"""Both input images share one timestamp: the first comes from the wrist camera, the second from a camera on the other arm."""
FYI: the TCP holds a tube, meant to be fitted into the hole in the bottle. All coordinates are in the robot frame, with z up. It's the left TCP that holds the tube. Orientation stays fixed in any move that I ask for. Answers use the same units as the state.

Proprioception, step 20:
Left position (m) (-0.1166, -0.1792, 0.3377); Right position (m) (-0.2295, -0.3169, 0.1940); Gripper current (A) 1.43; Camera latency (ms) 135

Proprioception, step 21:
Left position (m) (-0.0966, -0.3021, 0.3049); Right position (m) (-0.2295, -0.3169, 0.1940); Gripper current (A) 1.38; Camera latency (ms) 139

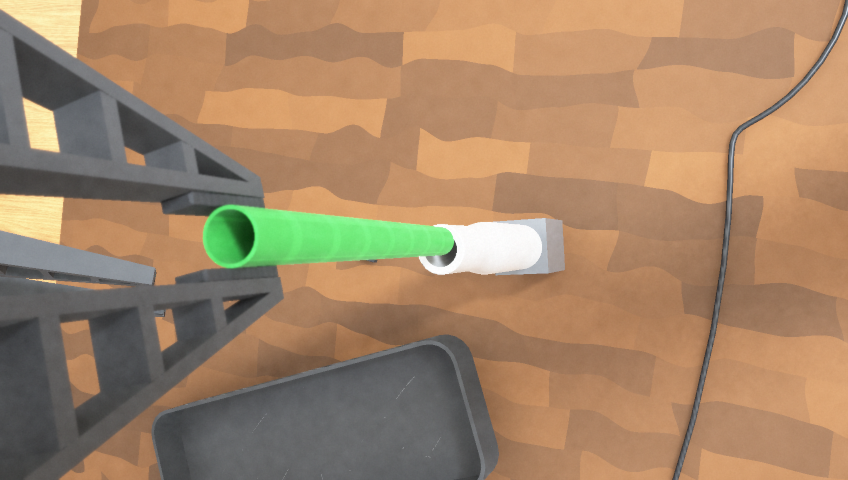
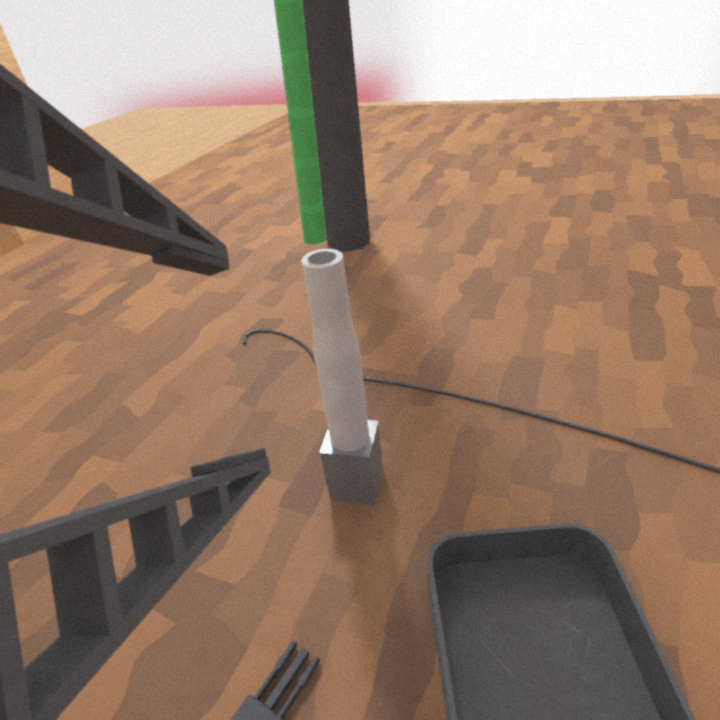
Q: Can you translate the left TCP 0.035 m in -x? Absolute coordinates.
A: (-0.1316, -0.3021, 0.3049)
